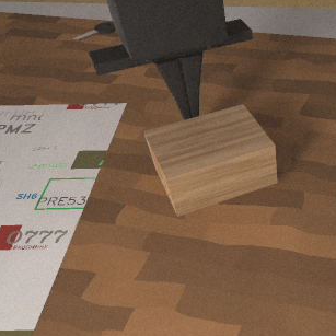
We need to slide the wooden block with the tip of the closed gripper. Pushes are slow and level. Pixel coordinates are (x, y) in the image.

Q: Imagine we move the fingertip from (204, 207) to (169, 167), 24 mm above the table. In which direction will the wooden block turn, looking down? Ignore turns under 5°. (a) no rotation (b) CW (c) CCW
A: b
